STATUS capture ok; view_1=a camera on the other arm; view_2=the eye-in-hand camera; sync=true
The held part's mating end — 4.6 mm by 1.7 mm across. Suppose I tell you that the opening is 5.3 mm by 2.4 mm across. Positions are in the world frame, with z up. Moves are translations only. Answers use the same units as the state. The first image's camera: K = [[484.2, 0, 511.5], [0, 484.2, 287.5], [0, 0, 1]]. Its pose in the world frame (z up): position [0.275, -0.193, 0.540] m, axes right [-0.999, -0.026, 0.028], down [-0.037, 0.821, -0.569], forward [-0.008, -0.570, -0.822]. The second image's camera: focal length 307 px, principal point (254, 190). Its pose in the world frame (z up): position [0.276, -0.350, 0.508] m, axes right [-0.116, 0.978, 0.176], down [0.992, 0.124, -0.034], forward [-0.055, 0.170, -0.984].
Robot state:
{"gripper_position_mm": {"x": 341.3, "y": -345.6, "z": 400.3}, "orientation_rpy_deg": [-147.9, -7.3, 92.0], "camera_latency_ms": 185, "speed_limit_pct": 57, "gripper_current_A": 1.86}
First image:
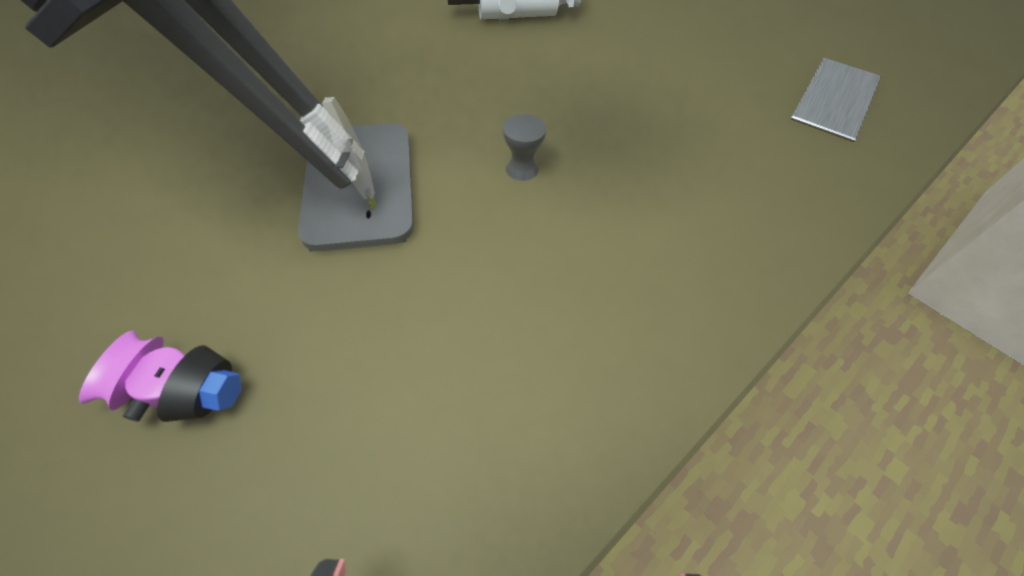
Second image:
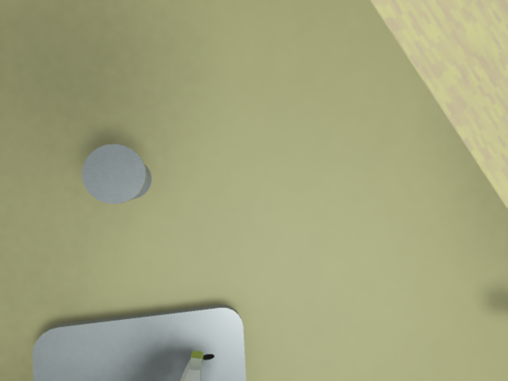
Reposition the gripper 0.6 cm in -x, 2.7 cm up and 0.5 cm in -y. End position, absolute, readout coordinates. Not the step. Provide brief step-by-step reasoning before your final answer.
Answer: Now at {"x": 341.3, "y": -345.6, "z": 400.3}
Move by {"x": -6.0, "y": -5.0, "z": 27.0}
x: 341.3 - 6.0 = 335.3
y: -345.6 - 5.0 = -350.6
z: 400.3 + 27.0 = 427.3
Answer: {"x": 335.3, "y": -350.6, "z": 427.3}
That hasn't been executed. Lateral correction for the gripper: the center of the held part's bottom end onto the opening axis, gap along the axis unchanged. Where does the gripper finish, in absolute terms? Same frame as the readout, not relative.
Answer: {"x": 343.1, "y": -341.4, "z": 400.3}
